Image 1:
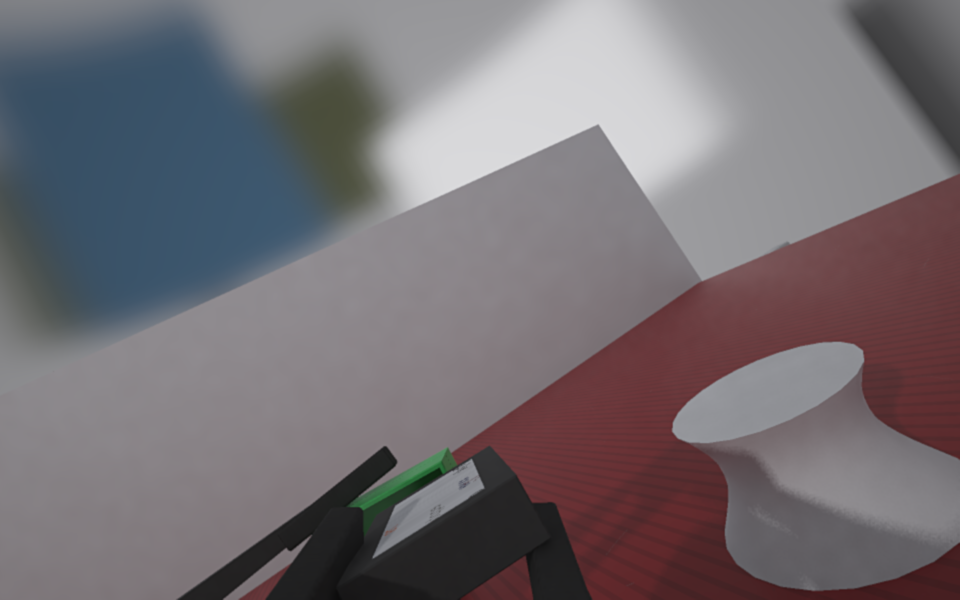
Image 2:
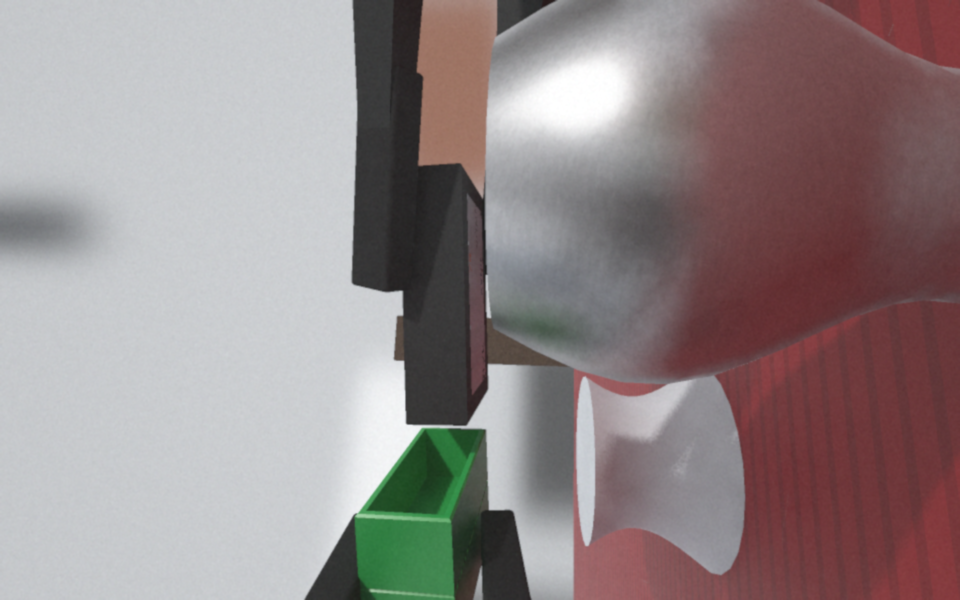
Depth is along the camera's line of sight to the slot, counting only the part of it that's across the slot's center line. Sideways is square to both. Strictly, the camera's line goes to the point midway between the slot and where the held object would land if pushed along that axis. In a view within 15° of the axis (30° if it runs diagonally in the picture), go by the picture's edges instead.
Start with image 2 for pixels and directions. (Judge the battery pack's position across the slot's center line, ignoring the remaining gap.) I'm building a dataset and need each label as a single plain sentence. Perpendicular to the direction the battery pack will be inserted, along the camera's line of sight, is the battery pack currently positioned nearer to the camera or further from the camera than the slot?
It is positioned further from the camera.
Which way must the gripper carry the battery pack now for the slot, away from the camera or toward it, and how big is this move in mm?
Toward the camera, 17 mm.
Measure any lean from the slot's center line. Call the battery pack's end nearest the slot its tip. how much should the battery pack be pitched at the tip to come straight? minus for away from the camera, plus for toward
-5°
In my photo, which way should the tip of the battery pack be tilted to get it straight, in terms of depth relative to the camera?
Away from the camera
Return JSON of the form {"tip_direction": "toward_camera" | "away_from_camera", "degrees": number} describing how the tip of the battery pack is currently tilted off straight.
{"tip_direction": "toward_camera", "degrees": 5}
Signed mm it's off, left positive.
-5 mm
